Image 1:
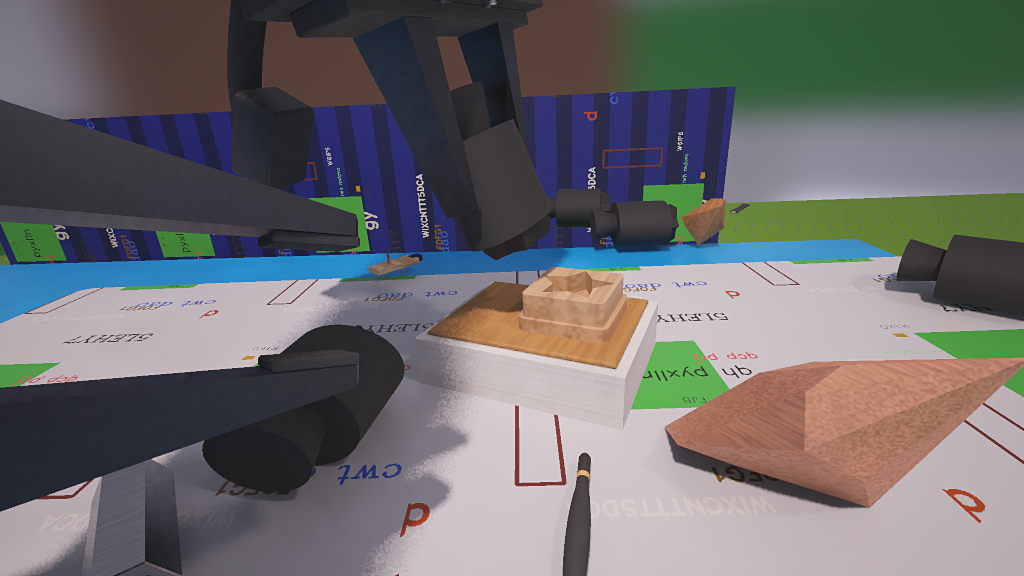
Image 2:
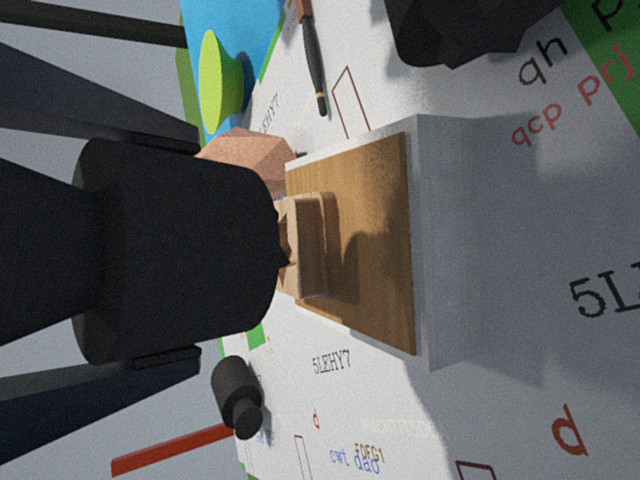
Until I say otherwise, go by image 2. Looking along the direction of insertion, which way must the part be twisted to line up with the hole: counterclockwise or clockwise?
clockwise
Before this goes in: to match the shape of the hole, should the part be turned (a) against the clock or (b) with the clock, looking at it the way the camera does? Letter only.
b
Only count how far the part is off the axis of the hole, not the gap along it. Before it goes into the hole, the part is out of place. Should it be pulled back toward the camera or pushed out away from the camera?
Pushed out
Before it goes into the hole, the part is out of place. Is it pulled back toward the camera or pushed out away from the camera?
Pulled back
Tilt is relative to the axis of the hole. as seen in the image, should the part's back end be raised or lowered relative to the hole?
it should be lowered.
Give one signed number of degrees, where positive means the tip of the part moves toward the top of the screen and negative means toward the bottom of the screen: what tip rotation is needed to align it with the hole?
4
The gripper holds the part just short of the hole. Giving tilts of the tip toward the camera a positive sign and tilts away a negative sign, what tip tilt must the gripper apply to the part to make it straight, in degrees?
+22°
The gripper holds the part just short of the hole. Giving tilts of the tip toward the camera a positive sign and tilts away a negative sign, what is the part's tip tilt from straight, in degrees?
-22°
